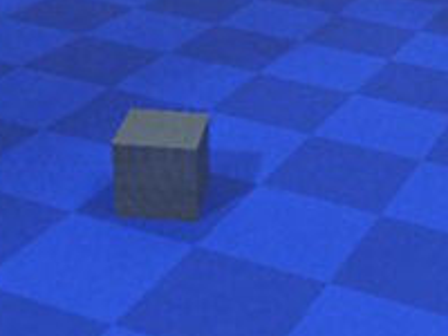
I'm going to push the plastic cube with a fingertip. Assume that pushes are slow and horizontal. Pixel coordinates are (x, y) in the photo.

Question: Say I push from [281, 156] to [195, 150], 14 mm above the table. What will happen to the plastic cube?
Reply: It slides, and turns counterclockwise by about 30° (seen from above).
